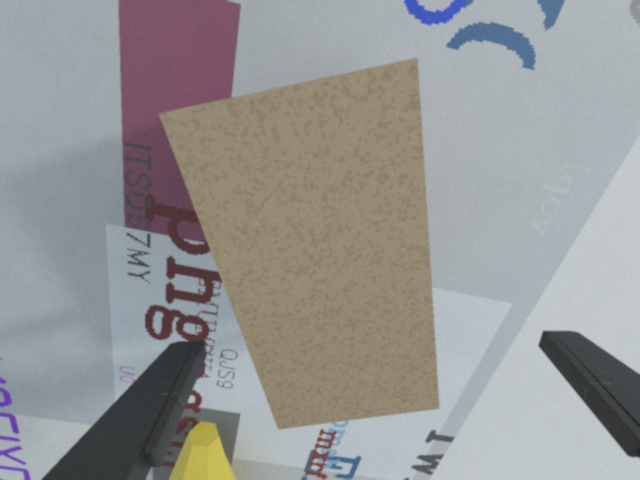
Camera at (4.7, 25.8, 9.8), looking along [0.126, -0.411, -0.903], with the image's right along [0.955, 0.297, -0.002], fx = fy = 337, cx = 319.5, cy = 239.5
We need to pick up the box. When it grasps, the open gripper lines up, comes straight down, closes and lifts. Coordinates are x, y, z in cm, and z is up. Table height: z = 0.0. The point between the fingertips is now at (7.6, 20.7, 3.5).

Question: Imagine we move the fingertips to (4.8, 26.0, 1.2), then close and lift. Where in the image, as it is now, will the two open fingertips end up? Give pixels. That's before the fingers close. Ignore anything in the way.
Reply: (154, 80) and (503, 65)

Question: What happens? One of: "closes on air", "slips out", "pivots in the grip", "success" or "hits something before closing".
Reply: slips out

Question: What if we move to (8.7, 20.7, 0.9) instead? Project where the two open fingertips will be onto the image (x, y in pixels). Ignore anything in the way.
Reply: (266, 294) and (520, 287)

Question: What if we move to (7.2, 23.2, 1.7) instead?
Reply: (226, 223) and (536, 213)
